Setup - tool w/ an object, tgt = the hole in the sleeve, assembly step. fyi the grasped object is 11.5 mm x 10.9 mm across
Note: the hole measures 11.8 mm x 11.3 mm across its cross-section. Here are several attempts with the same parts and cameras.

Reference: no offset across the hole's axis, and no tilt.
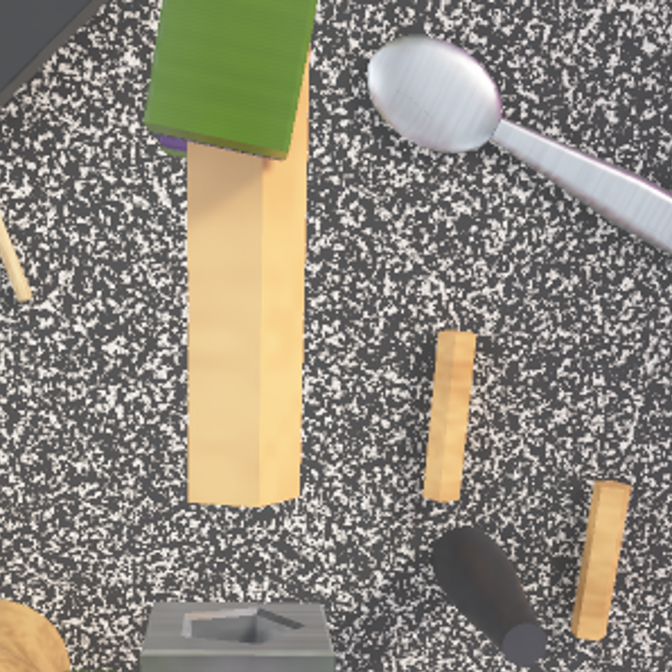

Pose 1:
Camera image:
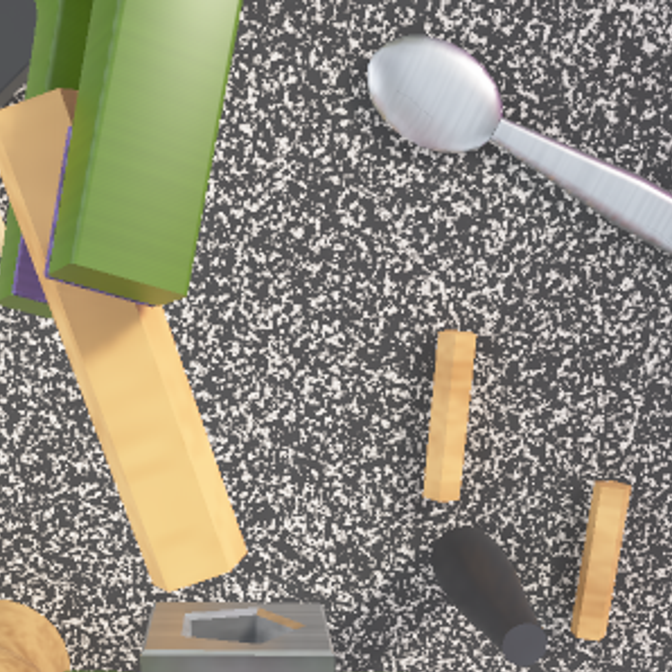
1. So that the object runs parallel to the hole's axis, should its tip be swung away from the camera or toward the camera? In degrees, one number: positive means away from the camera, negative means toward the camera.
1

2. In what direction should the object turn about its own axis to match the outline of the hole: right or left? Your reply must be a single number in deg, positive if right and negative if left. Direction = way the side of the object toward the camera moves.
-19

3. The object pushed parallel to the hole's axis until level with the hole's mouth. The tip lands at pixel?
(199, 589)

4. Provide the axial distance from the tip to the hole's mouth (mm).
2.1

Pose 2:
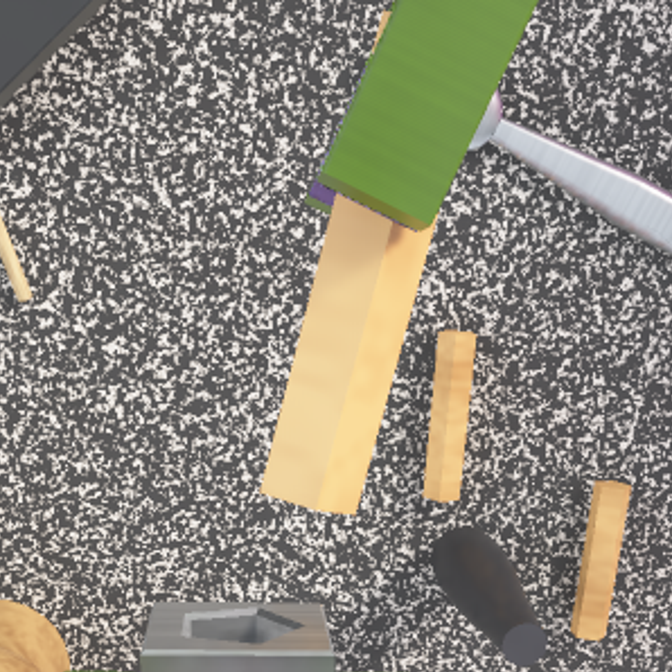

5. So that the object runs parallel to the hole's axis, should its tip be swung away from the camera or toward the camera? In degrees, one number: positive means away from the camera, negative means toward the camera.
3

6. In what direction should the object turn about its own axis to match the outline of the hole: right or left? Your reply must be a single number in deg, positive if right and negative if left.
10

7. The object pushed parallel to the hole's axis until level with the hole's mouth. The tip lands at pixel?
(302, 581)

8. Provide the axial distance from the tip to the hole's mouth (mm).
9.5

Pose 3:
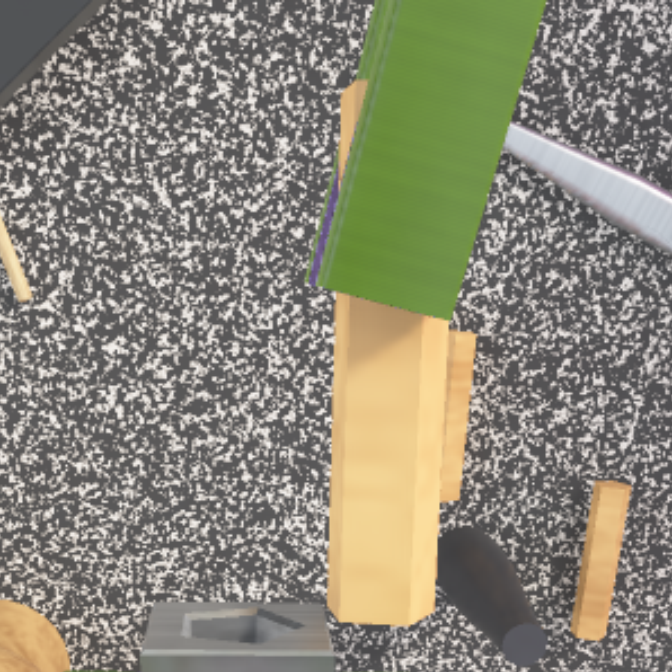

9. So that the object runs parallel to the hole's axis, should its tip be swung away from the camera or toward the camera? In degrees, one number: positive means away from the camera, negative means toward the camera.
2

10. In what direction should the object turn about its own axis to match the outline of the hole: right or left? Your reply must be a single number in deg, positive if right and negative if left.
-6

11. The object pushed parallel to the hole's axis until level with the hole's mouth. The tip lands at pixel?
(378, 615)

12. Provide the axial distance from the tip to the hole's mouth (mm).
0.3
